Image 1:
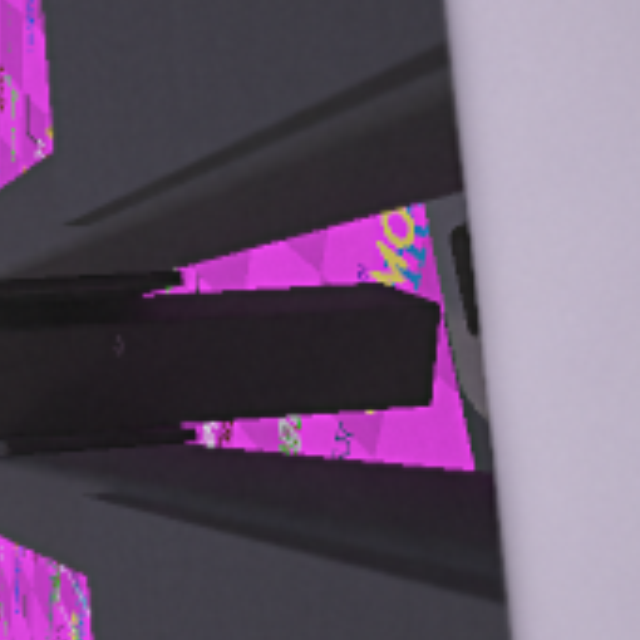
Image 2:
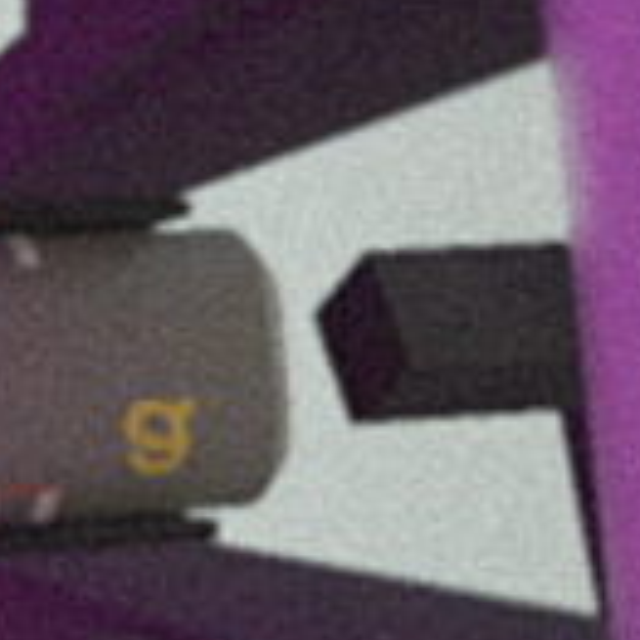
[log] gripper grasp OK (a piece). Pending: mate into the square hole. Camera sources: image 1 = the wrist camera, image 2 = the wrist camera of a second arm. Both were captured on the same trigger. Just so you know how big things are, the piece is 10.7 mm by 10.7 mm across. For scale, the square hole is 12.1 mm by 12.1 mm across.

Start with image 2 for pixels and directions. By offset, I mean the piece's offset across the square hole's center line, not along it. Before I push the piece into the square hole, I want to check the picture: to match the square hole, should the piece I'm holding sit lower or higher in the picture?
lower
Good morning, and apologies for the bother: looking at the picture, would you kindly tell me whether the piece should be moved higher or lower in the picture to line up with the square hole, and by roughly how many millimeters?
Lower, by 2.3 mm
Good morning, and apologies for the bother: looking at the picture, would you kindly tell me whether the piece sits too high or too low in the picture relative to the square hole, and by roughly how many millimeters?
Too high, by 2.3 mm
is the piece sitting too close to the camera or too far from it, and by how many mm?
too close to the camera, 6.5 mm
